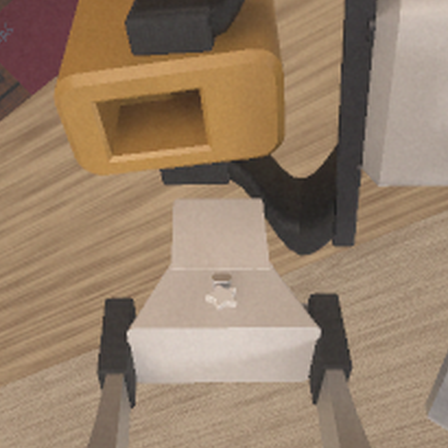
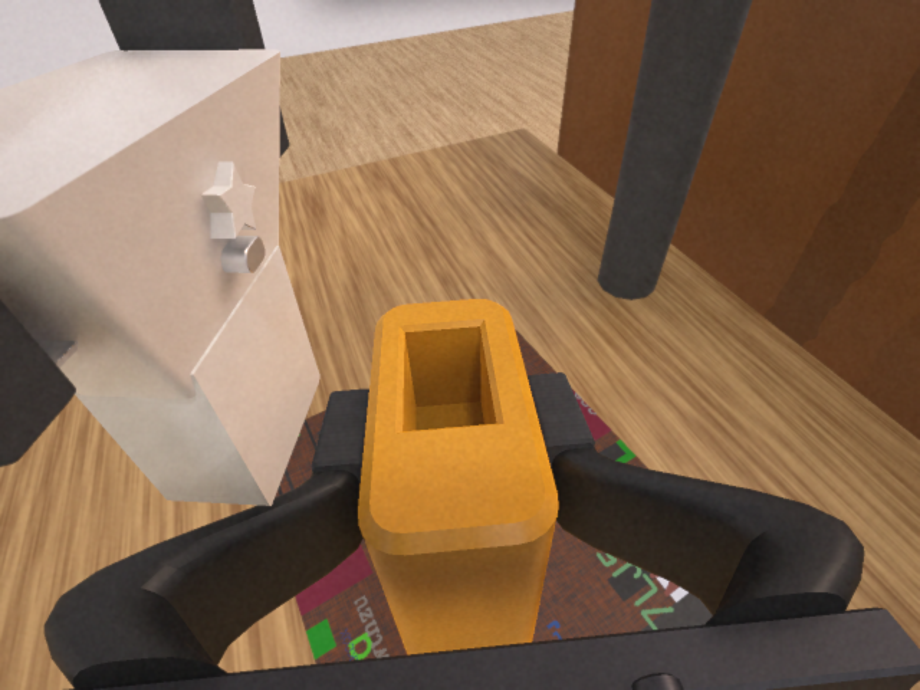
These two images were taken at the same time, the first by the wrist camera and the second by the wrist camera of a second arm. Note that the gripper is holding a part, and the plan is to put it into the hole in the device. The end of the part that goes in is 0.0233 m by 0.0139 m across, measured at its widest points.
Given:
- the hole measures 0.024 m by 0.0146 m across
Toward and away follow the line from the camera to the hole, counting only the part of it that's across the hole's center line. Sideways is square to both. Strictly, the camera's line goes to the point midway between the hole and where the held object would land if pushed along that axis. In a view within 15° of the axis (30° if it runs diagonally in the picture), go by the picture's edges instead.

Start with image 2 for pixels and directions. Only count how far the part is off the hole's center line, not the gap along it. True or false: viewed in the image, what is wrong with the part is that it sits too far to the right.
False
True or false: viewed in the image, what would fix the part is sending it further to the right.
True
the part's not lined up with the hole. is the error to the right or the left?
to the left
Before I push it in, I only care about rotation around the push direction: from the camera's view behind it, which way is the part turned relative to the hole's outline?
Clockwise
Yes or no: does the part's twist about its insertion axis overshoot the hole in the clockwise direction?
Yes
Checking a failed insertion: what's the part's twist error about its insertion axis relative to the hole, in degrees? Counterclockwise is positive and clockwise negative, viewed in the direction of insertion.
-8°
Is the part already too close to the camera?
Yes
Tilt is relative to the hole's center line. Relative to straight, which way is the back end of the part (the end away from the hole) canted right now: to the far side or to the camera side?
Camera side
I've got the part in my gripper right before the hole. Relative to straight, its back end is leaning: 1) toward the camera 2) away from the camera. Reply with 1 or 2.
1
